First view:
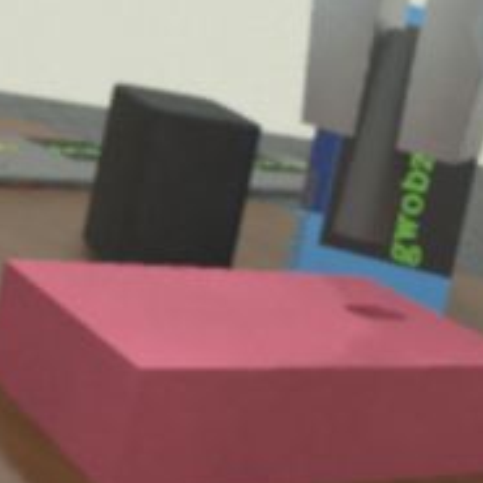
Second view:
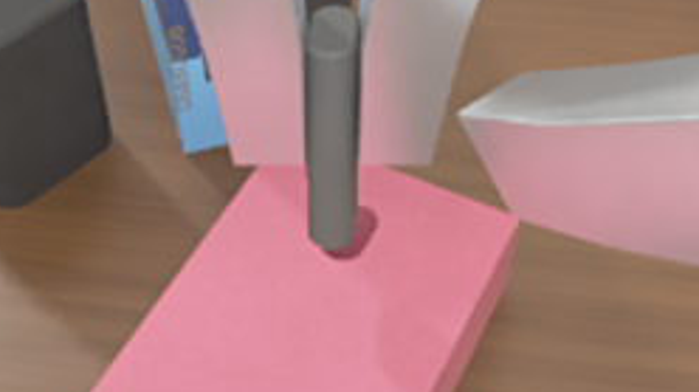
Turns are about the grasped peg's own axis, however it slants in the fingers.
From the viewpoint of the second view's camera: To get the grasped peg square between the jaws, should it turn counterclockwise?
yes

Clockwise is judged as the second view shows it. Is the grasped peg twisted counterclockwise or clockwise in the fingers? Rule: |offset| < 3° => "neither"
clockwise

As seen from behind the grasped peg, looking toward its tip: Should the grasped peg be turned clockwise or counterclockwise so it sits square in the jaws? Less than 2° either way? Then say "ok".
counterclockwise
